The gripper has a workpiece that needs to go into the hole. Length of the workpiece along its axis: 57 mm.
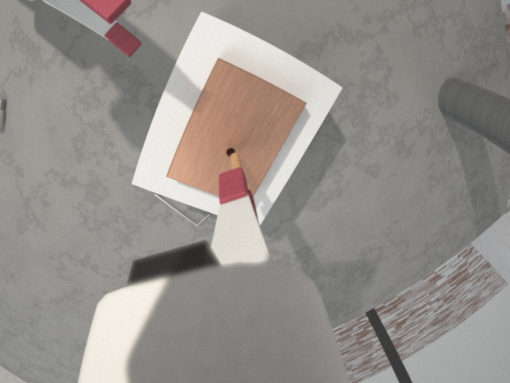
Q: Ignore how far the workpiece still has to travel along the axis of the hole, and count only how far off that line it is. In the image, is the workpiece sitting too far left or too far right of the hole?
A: Right

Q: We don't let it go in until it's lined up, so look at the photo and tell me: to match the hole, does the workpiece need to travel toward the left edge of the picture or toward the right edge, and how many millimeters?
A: Toward the left edge, 2 mm
